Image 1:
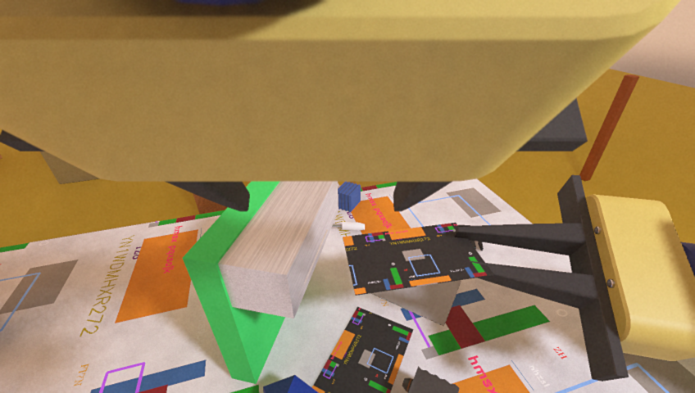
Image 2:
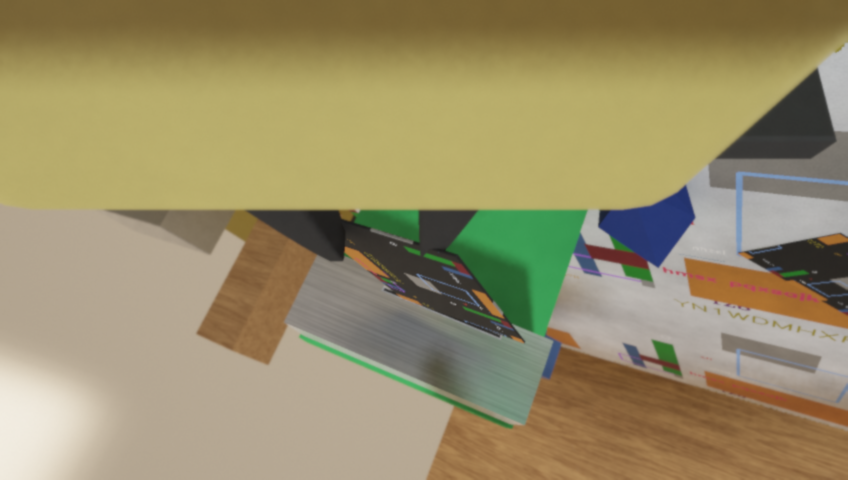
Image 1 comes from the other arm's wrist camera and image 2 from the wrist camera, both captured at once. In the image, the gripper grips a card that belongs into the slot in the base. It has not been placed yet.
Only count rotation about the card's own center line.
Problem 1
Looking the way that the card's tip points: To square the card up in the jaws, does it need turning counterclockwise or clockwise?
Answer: Counterclockwise
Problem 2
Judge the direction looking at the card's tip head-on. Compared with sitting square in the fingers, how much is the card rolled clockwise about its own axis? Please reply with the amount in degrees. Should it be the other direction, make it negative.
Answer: -25
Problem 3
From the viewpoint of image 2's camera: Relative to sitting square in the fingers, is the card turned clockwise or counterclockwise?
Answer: Clockwise
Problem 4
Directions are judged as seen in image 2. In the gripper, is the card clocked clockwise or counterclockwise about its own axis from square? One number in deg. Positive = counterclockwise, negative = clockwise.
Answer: -25
